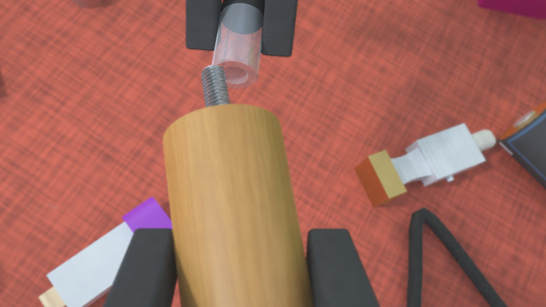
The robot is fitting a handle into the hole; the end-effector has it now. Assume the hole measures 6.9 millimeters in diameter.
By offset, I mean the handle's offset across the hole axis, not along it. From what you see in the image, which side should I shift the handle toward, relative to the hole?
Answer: The right
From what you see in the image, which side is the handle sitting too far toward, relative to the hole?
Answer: The left
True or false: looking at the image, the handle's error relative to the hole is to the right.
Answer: False
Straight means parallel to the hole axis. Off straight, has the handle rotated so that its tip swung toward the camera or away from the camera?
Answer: Away from the camera
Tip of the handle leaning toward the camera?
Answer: No
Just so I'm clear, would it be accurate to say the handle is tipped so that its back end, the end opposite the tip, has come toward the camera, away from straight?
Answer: Yes
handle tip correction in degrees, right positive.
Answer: 15
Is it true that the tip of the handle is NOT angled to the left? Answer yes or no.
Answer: no
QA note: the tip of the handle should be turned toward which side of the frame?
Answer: Right
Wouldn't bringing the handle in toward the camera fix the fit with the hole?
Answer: No
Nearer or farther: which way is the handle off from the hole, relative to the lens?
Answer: Nearer
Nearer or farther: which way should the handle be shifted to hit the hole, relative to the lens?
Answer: Farther
